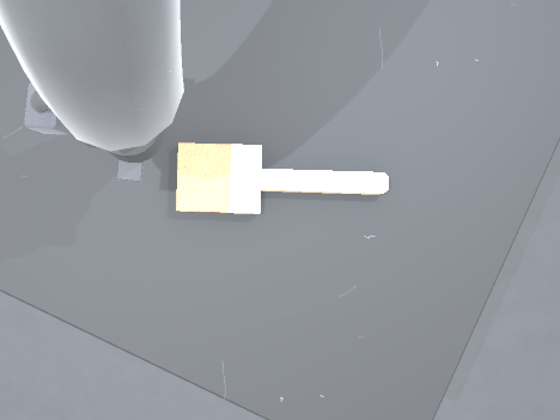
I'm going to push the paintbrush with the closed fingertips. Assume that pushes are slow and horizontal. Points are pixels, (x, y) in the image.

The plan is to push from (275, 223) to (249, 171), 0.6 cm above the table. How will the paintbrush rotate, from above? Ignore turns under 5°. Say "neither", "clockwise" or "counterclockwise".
neither

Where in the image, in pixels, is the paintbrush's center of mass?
(256, 179)
